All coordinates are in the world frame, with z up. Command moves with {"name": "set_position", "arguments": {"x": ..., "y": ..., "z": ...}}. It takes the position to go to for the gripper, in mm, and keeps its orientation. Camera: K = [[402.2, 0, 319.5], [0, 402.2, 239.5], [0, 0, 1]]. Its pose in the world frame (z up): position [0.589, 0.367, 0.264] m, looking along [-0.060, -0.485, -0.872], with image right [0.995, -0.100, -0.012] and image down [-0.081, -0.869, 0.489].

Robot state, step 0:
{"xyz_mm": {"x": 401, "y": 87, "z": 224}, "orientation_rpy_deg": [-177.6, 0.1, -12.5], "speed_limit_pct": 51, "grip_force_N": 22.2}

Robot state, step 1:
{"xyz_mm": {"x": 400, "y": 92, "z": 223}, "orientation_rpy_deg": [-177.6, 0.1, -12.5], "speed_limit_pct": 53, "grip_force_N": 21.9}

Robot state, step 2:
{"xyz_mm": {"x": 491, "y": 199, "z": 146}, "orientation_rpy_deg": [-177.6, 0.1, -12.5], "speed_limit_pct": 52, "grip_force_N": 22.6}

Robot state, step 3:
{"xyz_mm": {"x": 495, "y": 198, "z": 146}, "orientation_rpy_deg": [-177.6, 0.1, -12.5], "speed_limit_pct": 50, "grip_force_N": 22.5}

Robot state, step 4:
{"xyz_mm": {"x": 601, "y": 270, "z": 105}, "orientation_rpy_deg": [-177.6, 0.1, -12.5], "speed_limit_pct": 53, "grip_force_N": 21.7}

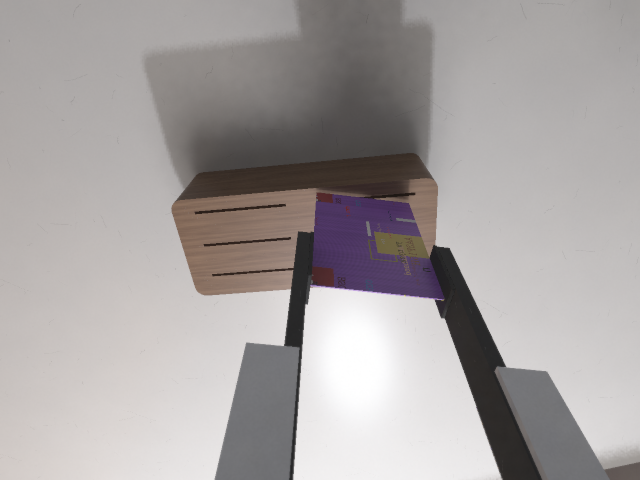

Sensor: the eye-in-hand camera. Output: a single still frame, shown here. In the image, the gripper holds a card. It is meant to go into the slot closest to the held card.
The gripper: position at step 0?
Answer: {"x": 401, "y": 87, "z": 224}
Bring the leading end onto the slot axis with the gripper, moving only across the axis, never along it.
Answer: {"name": "set_position", "arguments": {"x": 604, "y": 269, "z": 105}}
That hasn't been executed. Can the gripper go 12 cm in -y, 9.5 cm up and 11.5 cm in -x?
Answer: {"name": "set_position", "arguments": {"x": 486, "y": 150, "z": 200}}
